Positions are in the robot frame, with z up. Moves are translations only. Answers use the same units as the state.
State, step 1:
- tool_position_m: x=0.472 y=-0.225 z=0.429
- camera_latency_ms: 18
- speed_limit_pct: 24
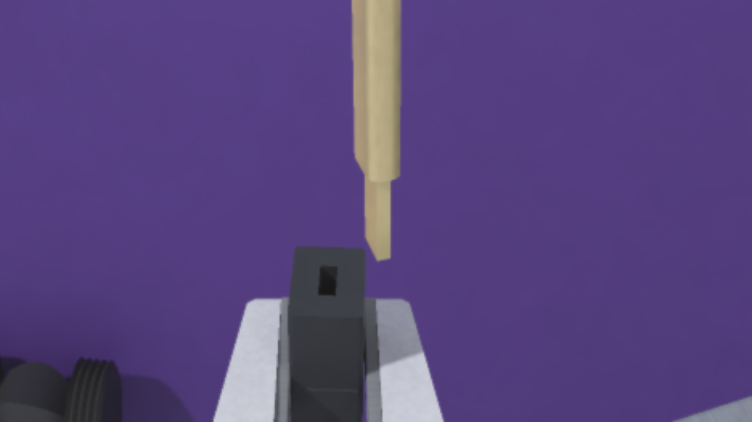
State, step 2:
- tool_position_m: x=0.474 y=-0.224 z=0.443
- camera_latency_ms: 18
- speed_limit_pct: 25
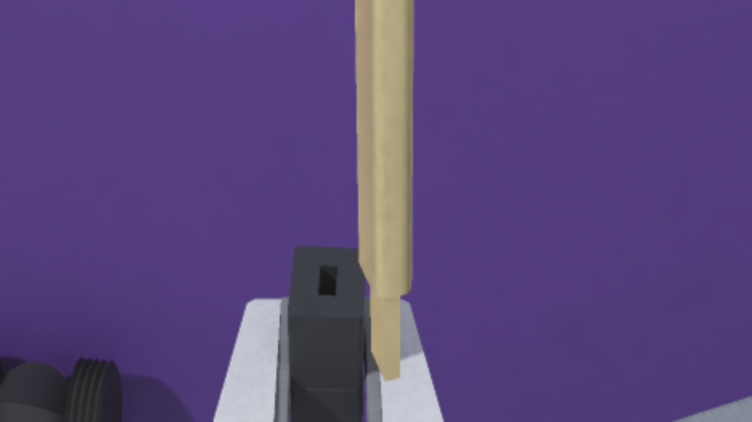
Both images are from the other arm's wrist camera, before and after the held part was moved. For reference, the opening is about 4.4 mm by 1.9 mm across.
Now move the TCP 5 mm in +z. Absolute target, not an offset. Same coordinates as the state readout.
x=0.474 y=-0.224 z=0.448
